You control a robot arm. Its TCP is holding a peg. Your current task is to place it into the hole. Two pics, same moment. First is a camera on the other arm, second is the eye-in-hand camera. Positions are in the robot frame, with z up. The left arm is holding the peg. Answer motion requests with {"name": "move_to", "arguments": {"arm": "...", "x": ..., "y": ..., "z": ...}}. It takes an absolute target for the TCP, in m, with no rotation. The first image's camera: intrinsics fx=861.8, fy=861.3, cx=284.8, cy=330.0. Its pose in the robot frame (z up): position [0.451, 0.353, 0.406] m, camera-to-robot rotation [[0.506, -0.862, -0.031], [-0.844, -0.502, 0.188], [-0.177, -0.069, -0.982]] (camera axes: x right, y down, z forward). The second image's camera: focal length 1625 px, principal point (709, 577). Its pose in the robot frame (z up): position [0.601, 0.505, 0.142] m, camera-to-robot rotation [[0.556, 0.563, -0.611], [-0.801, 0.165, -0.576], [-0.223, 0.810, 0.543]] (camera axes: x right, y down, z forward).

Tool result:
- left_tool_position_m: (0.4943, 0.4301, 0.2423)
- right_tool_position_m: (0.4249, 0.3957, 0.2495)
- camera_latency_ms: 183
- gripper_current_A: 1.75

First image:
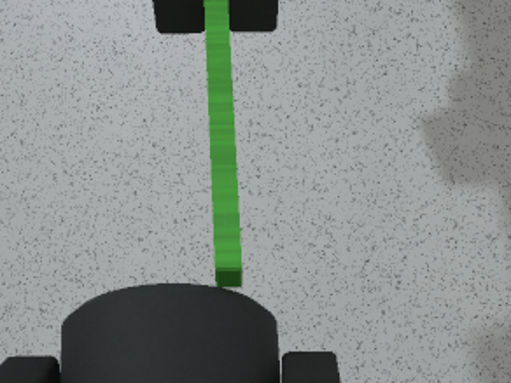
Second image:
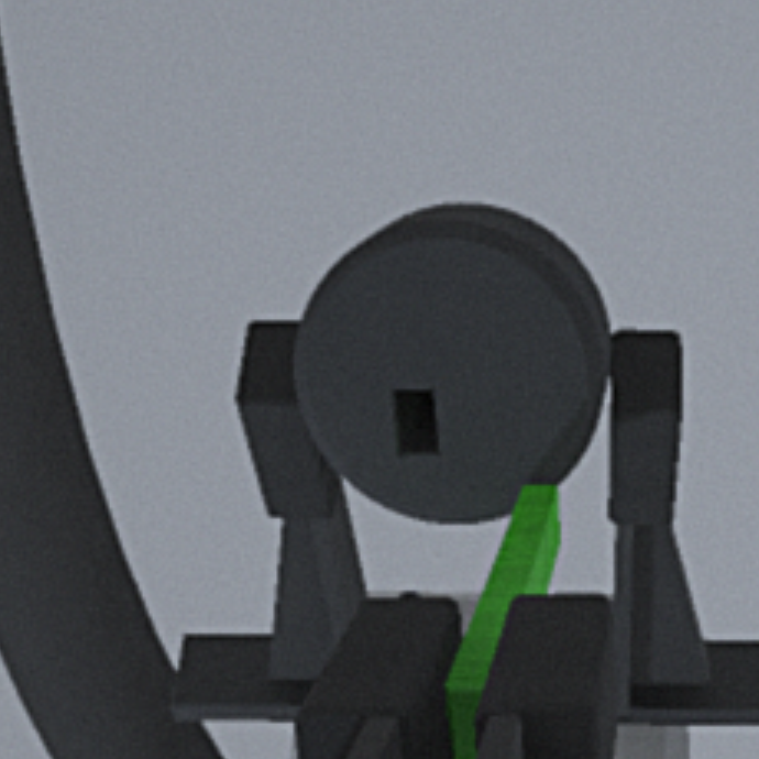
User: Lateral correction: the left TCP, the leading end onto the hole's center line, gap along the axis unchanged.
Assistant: {"name": "move_to", "arguments": {"arm": "left", "x": 0.4811, "y": 0.4437, "z": 0.2340}}
